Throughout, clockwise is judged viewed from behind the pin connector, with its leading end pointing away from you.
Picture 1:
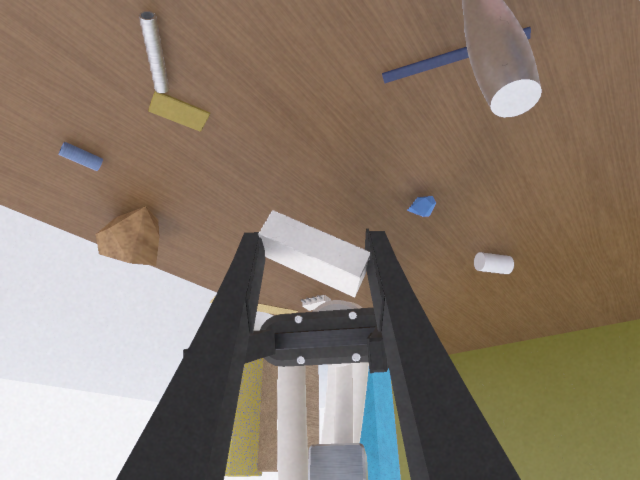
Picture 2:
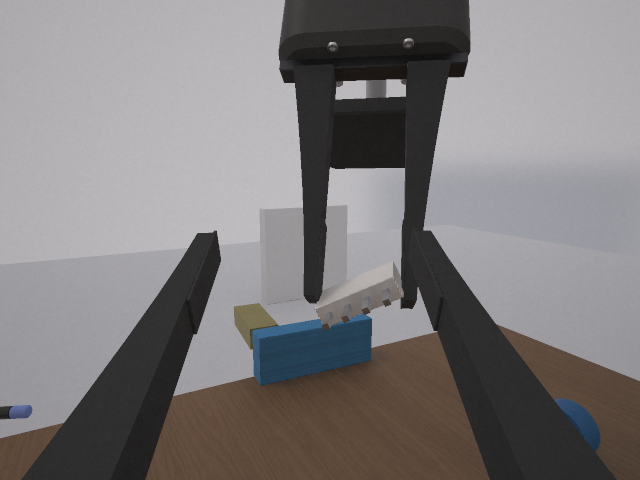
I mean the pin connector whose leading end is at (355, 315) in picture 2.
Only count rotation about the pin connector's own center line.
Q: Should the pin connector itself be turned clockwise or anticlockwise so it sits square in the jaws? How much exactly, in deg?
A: 26° anticlockwise

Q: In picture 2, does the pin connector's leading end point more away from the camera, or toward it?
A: Toward

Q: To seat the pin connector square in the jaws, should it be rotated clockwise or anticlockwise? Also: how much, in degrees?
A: 26° anticlockwise
